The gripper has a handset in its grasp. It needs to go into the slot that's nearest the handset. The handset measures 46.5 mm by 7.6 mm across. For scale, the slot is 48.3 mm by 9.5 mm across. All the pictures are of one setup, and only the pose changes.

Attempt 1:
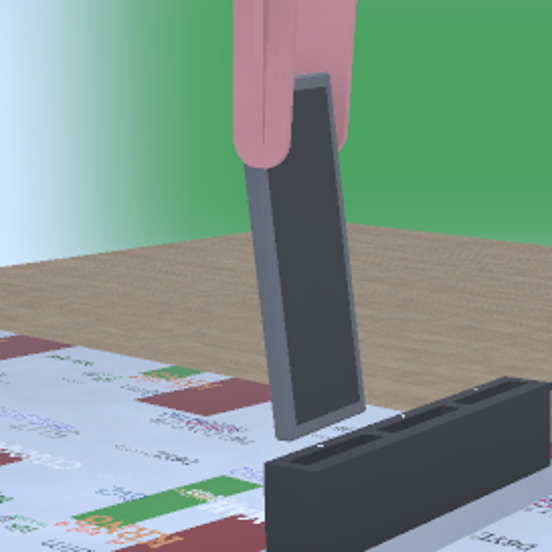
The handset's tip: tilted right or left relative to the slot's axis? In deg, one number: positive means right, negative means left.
5
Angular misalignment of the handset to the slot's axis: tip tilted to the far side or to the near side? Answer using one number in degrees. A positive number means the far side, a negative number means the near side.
-1
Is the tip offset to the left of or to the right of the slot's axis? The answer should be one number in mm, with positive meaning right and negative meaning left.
-5
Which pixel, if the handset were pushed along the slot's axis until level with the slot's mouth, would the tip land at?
(322, 454)

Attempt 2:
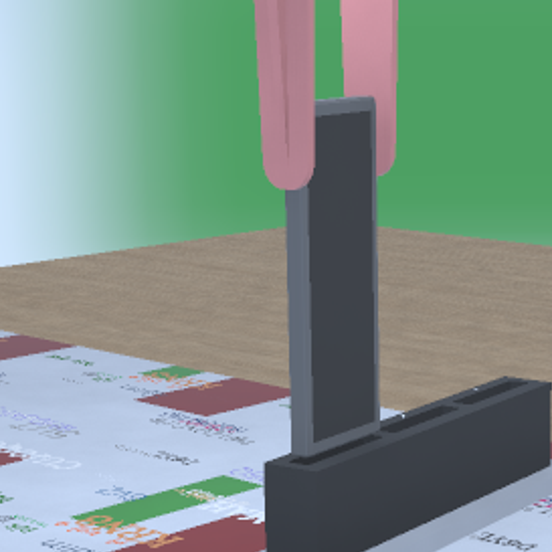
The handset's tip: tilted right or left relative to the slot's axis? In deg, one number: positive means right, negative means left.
0
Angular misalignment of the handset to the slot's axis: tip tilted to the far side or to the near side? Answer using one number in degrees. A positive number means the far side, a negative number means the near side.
0
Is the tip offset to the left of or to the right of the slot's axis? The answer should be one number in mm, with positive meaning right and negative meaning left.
0
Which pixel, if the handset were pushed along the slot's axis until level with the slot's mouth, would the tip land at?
(337, 449)

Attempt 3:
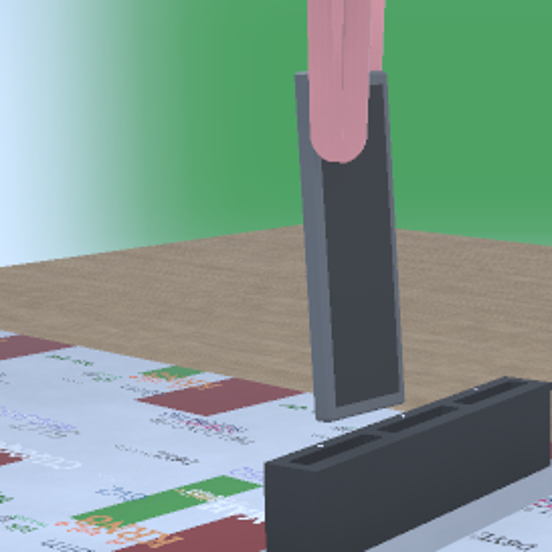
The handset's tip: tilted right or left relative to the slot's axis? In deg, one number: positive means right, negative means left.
2
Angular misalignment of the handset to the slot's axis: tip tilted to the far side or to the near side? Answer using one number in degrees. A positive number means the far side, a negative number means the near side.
-5
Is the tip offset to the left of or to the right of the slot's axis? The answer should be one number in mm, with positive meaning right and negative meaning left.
9
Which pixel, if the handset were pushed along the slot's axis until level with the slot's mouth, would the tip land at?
(361, 441)

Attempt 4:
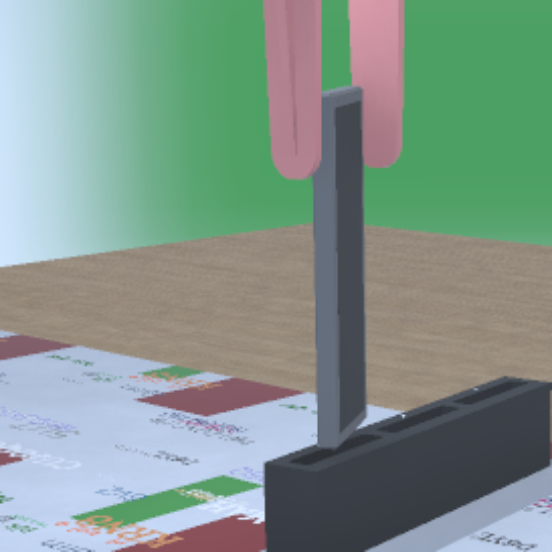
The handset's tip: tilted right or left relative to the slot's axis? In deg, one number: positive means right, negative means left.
0
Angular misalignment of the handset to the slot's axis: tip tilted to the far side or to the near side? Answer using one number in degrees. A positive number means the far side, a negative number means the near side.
0
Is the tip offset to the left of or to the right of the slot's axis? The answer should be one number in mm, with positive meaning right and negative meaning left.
2
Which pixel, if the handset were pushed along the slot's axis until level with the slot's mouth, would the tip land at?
(343, 447)

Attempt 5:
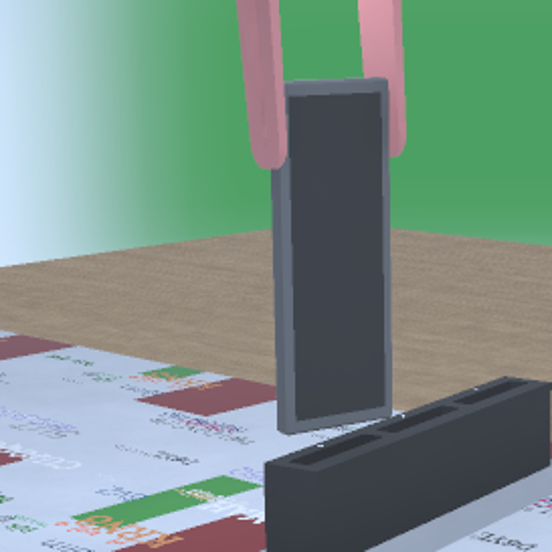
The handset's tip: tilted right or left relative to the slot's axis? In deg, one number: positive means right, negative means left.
0
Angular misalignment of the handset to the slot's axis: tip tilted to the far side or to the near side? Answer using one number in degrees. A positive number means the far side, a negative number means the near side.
0
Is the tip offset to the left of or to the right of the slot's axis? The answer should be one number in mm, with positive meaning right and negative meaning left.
0
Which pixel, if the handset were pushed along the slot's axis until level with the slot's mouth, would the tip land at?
(336, 448)

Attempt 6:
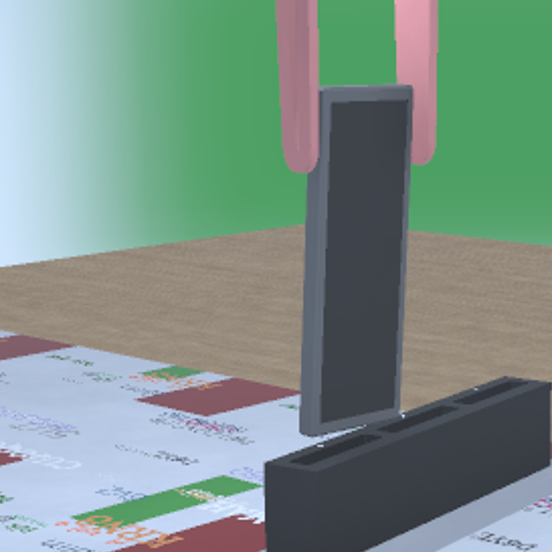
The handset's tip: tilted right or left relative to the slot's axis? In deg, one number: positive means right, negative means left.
-3
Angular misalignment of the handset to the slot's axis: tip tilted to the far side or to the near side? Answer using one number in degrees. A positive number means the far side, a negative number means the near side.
1
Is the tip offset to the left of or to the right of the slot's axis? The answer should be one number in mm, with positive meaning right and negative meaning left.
5
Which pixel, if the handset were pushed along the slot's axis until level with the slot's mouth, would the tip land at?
(350, 443)
